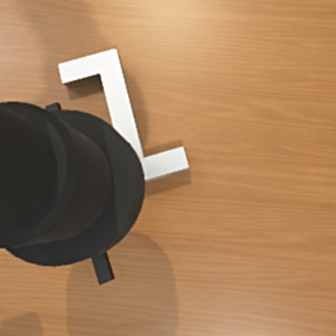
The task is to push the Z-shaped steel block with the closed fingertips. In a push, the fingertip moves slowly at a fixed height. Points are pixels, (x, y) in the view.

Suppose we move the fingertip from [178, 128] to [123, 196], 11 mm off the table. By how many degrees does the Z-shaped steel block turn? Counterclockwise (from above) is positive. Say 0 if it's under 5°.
-34
